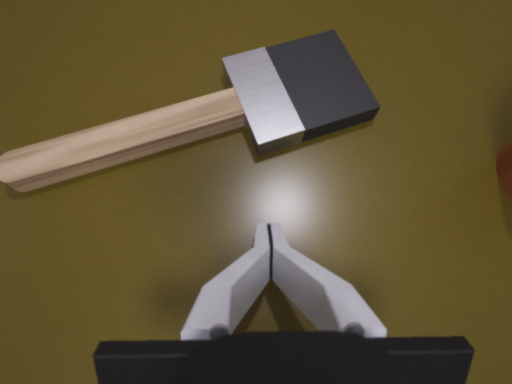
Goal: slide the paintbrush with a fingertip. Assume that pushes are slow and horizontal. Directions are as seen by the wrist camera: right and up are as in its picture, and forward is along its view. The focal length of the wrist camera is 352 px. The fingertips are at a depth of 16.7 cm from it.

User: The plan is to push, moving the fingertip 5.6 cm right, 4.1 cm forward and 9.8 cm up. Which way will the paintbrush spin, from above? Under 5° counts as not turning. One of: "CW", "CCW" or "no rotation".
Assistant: CCW

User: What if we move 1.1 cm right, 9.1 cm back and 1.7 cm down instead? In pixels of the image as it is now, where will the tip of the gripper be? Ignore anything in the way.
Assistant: (334, 372)
